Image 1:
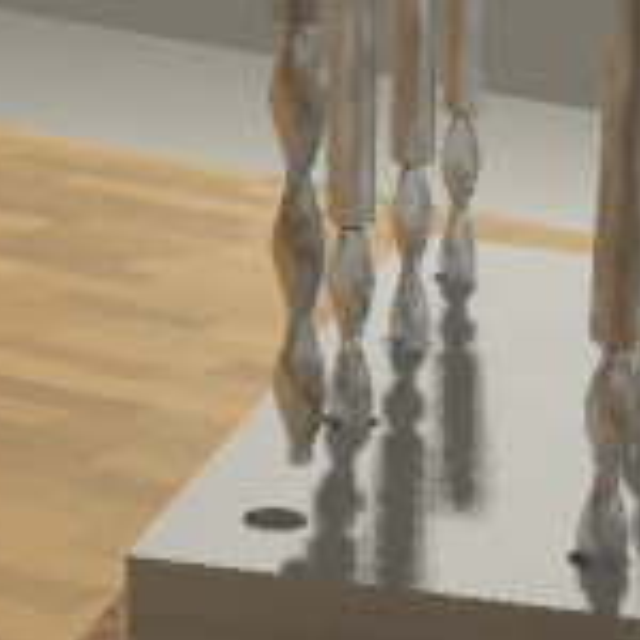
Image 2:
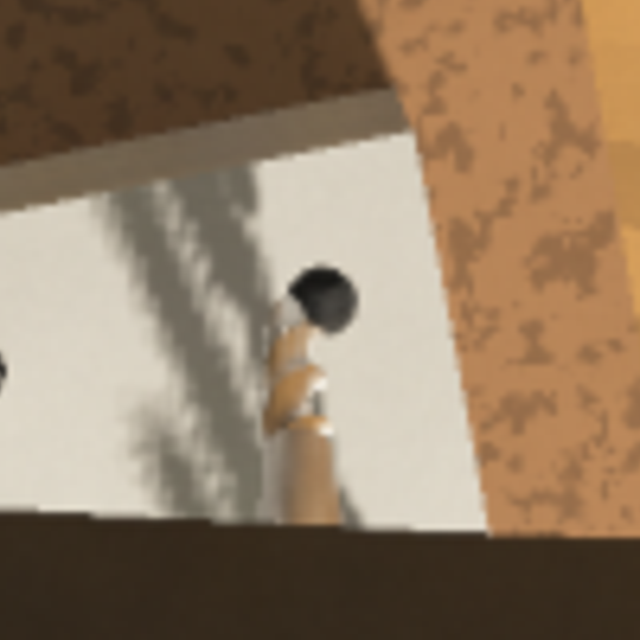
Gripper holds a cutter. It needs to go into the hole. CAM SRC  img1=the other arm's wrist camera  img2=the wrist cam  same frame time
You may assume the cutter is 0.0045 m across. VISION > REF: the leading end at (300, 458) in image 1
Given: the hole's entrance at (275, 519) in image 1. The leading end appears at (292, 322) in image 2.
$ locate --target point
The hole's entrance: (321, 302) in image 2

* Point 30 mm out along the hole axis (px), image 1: (271, 155)
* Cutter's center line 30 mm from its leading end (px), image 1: (298, 81)
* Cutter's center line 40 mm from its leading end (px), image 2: (299, 492)
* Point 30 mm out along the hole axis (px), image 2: (332, 412)
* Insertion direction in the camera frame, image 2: [0.01, -0.22, 0.98]
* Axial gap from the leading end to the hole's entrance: 0.0058 m
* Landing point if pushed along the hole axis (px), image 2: (292, 303)
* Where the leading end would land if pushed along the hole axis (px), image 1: (300, 524)
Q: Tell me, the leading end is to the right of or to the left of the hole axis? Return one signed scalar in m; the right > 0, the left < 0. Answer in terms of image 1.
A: 0.0021
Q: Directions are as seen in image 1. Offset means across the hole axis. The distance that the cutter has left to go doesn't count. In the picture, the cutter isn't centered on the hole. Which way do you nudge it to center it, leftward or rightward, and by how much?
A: Leftward, 2.1 mm
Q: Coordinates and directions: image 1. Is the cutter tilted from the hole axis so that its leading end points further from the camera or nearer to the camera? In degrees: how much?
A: 0°
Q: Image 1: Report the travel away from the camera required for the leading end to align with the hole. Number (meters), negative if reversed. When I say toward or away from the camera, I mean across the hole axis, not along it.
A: 0.0009
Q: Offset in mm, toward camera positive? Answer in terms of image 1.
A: 0.9 mm
